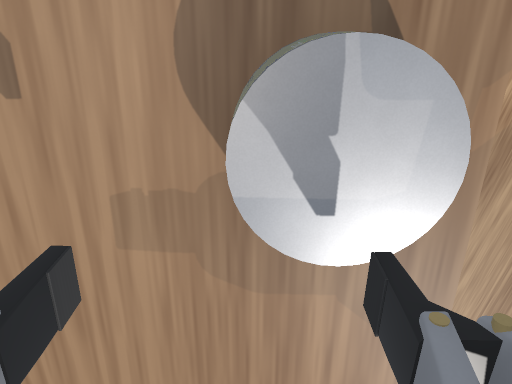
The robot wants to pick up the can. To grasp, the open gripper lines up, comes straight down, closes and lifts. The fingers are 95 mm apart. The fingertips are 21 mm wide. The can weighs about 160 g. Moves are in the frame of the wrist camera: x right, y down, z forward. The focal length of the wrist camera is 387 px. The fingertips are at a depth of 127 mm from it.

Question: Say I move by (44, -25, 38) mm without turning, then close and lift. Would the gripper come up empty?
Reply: No.

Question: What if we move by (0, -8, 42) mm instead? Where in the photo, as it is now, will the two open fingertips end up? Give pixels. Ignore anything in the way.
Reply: (121, 233) and (339, 238)

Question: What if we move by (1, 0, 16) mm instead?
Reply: (99, 264) and (355, 269)

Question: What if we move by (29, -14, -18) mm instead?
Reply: (150, 238) and (486, 245)
